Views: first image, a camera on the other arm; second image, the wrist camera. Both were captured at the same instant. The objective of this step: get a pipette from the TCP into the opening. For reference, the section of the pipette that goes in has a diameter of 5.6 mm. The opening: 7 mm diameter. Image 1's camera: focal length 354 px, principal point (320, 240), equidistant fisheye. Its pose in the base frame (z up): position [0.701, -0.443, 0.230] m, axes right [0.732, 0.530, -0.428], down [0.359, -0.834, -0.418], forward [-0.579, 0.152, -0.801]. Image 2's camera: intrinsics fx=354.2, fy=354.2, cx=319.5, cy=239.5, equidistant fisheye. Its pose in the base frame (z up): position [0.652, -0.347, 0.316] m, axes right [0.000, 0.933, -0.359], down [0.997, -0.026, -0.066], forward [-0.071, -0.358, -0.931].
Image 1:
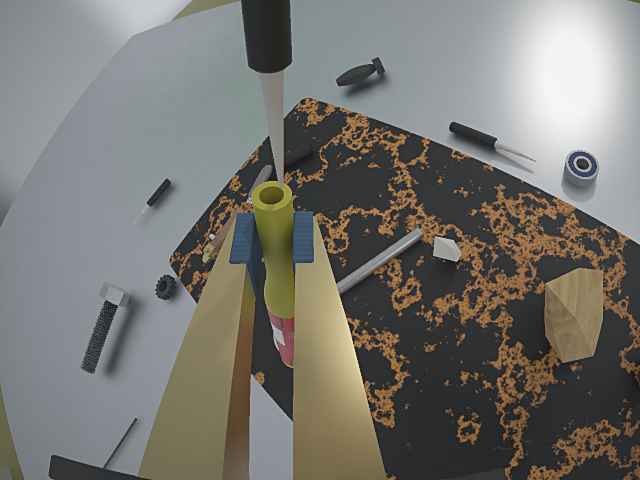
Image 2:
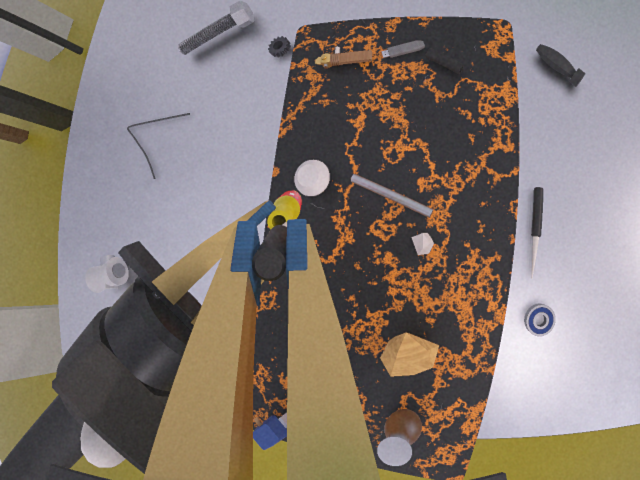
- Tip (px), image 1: (281, 186)
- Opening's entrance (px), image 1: (271, 195)
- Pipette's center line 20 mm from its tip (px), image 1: (275, 126)
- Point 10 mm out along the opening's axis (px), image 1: (267, 167)
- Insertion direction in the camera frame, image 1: [-0.01, 0.60, 0.80]
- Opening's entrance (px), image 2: (279, 221)
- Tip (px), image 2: (286, 223)
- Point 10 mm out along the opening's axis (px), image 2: (277, 224)
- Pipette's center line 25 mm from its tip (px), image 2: (282, 231)
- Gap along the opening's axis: 1.0 mm
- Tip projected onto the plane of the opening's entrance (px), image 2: (286, 222)
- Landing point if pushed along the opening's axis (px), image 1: (281, 189)

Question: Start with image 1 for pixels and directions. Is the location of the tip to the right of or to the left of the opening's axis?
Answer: Right

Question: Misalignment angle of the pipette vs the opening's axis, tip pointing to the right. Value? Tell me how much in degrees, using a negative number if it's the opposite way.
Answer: 0

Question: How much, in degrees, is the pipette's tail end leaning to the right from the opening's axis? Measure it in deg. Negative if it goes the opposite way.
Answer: 0

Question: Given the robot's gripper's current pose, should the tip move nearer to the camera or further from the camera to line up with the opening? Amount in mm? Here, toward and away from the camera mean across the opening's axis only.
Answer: Nearer, 1.8 mm
